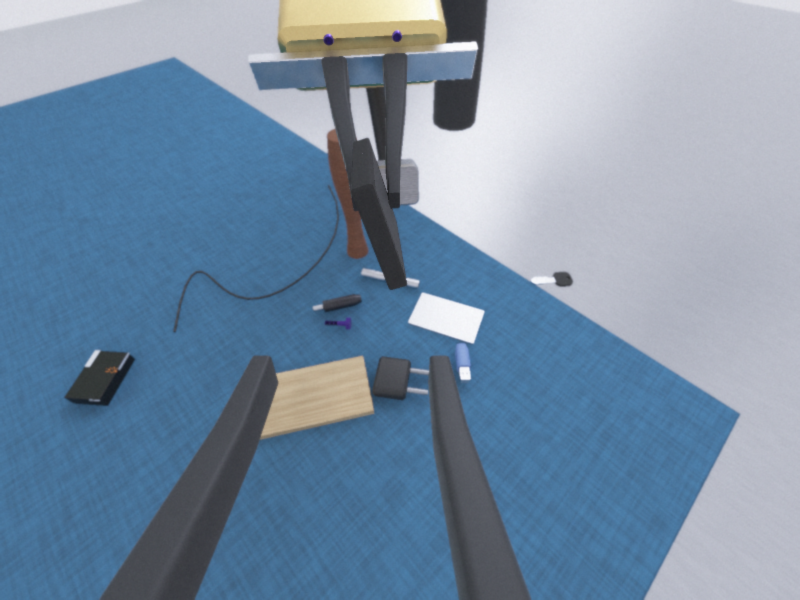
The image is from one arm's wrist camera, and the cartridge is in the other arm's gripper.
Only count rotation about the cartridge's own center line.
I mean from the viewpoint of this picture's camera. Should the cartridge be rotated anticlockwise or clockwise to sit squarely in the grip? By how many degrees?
Clockwise, 14°
